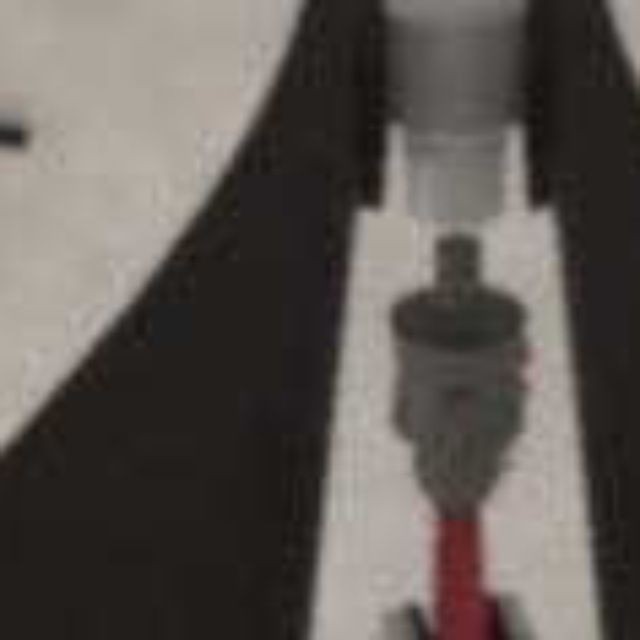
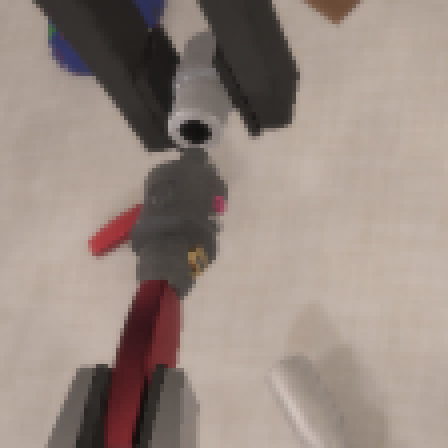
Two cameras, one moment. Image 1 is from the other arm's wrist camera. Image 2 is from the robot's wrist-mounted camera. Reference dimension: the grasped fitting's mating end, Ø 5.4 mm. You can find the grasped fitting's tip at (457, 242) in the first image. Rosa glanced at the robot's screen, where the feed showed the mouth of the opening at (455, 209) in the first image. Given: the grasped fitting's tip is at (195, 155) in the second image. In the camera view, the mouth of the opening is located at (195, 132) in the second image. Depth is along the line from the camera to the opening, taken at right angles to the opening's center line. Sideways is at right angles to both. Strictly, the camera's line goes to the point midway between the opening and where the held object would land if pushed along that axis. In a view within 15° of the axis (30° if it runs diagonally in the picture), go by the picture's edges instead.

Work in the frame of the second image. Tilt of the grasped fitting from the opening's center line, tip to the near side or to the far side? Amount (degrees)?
0 degrees

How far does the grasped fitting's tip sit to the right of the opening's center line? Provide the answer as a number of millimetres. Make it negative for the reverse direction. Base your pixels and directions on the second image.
1.2

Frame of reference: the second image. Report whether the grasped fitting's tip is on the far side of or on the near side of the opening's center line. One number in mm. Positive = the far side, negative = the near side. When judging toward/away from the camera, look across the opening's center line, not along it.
1.3
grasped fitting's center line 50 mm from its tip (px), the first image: (457, 622)
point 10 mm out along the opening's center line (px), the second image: (185, 169)
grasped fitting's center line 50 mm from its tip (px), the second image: (141, 387)
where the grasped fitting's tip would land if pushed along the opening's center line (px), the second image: (199, 138)
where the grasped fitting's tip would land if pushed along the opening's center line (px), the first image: (457, 202)

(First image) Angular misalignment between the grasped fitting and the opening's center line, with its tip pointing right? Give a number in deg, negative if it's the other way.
0
